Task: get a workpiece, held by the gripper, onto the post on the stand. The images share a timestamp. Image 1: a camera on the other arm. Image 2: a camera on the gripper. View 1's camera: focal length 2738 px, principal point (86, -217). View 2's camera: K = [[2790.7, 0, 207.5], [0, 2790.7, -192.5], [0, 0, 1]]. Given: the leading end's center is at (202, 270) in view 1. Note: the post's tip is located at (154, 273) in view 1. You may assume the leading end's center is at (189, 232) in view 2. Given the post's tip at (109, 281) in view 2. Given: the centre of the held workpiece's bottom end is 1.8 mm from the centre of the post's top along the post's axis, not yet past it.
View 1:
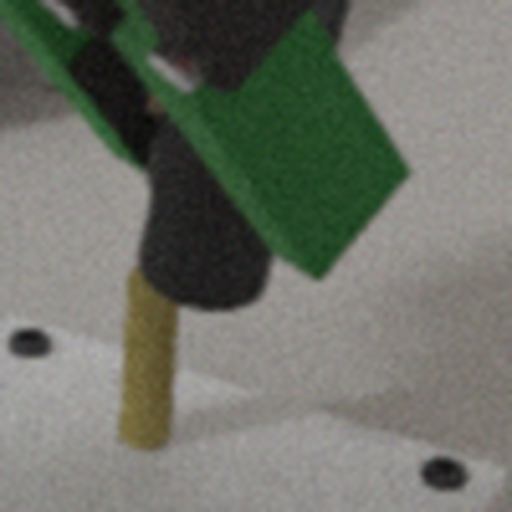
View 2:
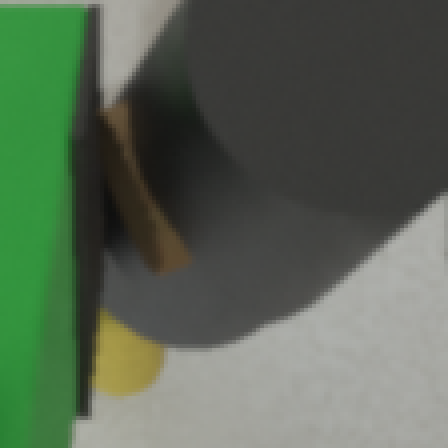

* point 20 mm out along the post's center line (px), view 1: (165, 95)
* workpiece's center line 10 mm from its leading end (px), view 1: (220, 192)
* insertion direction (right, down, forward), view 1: [-0.05, 0.95, 0.32]
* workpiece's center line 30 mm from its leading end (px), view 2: (320, 82)
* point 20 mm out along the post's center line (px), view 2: (92, 187)
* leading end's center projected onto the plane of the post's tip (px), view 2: (189, 240)
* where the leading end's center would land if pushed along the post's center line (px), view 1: (201, 285)
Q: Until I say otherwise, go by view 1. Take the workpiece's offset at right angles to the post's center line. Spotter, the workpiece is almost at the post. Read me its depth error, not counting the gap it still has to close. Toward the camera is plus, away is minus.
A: +2 mm
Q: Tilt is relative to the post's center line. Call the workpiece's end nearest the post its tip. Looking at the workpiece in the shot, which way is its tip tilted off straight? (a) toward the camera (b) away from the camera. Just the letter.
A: b
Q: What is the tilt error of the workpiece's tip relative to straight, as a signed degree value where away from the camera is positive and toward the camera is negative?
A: +10°
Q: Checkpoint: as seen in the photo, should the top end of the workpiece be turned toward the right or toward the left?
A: left
